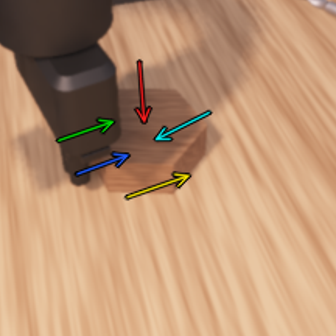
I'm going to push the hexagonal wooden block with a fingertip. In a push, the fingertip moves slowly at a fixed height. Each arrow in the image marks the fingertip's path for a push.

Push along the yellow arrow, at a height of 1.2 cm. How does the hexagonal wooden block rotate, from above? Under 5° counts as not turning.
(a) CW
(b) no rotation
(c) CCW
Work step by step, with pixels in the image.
The push goes from [127, 197] to [188, 176].
In the image, it goes mostly right.
The center of mass is at [143, 138].
The push's line passes below the center of mass.
Pushing right, below the center of mass, turns it counterclockwise.
Answer: c
